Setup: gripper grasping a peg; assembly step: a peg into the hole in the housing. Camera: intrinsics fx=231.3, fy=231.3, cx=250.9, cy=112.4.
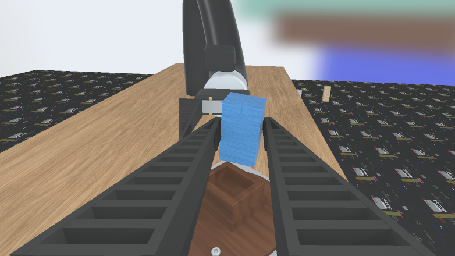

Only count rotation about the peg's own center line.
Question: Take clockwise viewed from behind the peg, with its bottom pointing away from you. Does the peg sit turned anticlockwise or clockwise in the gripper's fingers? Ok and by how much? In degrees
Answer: 12° clockwise

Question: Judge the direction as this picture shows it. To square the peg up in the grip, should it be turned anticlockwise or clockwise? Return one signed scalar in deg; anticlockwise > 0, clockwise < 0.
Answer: +12

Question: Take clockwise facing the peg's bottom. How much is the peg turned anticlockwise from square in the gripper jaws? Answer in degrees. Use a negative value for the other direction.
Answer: +12
